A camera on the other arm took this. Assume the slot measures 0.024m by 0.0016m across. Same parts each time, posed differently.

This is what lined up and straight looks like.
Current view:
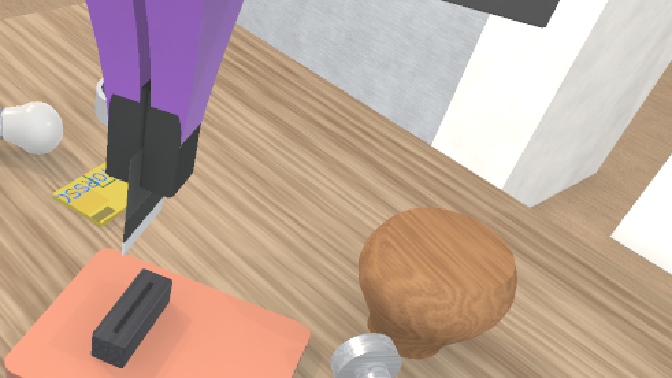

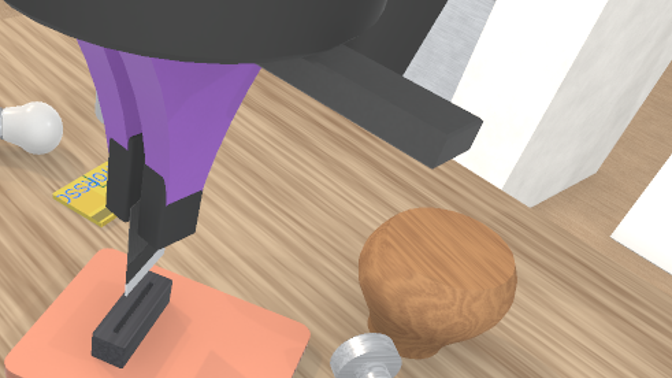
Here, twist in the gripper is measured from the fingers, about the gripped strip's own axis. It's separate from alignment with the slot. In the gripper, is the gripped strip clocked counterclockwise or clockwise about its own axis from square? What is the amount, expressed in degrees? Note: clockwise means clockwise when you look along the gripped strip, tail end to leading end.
counterclockwise, 22°
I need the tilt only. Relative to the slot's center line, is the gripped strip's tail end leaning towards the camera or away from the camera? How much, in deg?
away, 3°
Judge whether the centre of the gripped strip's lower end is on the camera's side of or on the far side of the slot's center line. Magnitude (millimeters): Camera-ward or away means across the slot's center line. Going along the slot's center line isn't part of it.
far side, 1 mm

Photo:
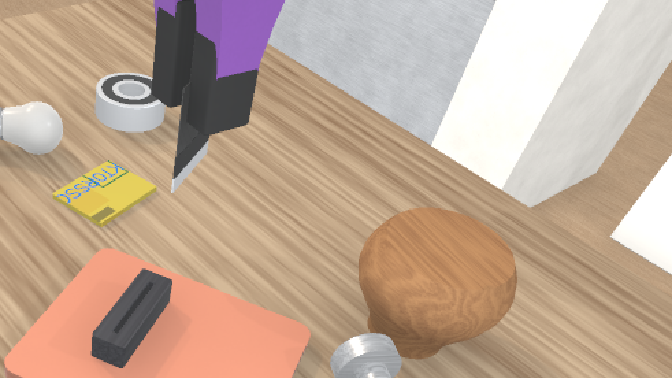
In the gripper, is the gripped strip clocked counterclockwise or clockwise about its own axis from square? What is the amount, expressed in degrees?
counterclockwise, 31°
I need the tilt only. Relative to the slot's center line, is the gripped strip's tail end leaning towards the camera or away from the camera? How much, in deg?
away, 2°
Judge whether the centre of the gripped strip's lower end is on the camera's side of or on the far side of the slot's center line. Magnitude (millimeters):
far side, 14 mm

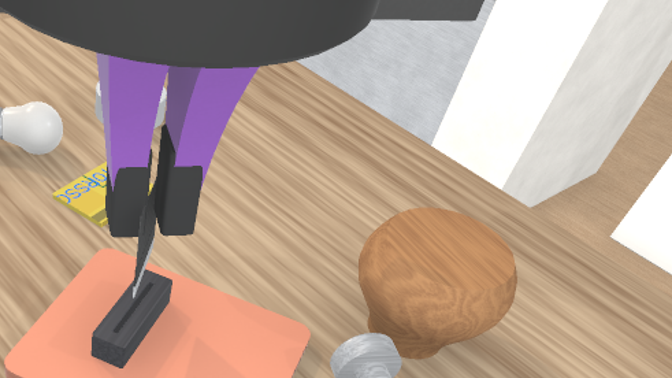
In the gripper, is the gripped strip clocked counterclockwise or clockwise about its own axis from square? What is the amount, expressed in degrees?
clockwise, 23°
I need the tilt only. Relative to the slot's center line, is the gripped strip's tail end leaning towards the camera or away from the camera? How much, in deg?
0°
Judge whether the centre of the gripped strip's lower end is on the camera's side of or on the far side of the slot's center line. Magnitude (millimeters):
far side, 4 mm

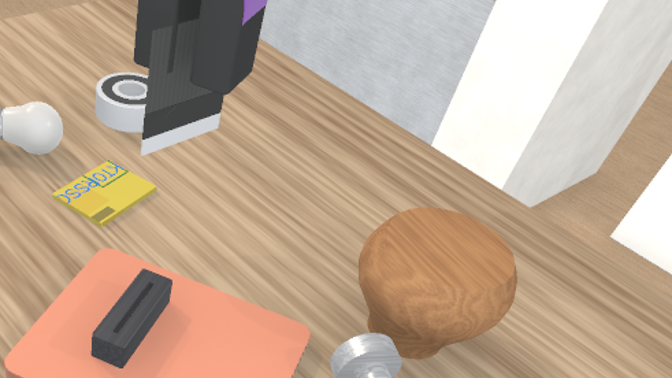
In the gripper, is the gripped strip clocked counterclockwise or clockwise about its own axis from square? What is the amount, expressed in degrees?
clockwise, 23°
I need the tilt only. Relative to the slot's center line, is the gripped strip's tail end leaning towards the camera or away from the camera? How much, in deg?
towards, 1°
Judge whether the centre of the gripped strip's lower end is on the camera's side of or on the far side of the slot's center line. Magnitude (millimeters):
camera's side, 3 mm

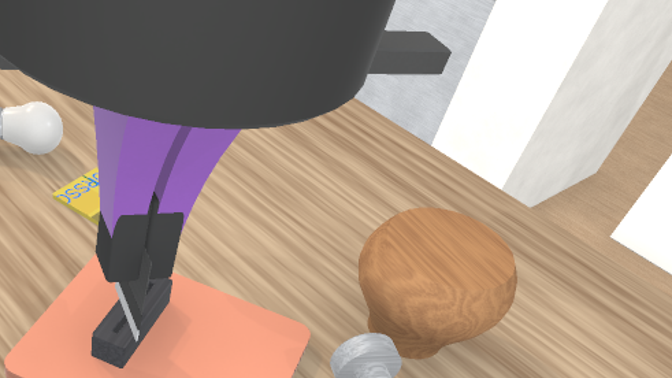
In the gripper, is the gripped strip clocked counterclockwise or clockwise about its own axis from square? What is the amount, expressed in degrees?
0°
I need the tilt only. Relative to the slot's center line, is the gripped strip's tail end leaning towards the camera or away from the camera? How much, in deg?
away, 2°
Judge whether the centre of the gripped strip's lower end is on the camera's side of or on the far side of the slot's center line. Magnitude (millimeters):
camera's side, 5 mm

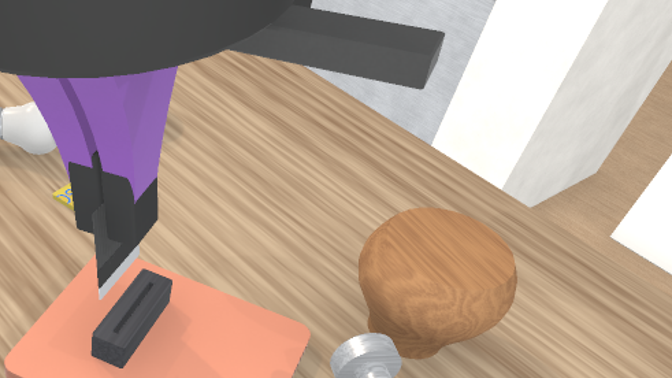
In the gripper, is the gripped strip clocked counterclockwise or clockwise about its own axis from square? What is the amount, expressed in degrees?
0°
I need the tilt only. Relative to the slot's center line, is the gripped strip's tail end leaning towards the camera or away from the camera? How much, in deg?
away, 3°
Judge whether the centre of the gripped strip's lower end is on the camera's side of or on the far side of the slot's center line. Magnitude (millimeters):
far side, 2 mm

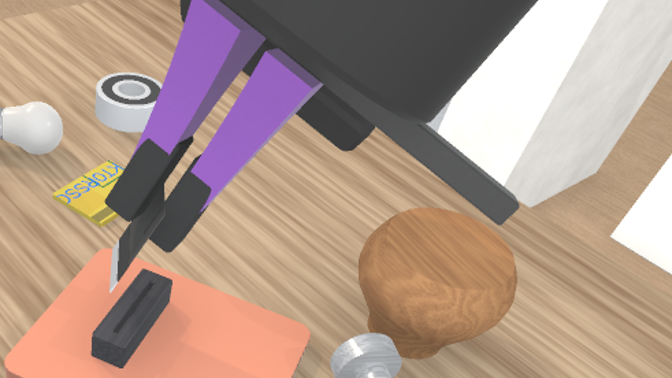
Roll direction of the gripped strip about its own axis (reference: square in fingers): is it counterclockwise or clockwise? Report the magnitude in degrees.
counterclockwise, 23°
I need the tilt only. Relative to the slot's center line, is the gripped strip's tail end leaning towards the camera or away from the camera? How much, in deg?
away, 11°
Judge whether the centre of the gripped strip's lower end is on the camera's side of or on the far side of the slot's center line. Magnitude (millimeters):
far side, 3 mm
